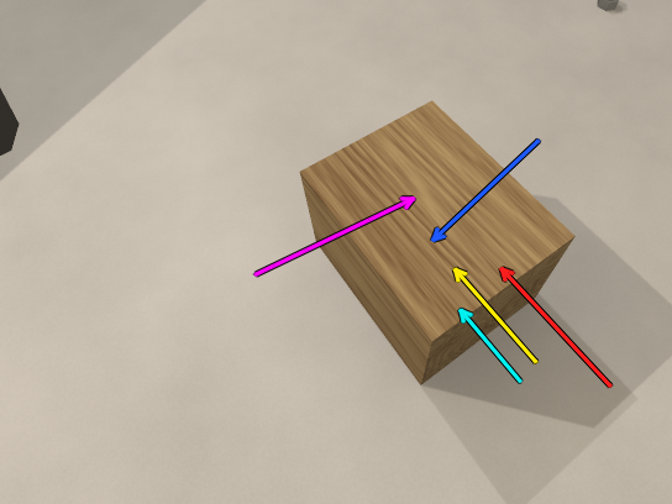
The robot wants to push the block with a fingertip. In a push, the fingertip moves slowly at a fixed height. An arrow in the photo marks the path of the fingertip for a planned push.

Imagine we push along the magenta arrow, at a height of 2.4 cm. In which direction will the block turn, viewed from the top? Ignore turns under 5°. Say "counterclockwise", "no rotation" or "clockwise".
clockwise
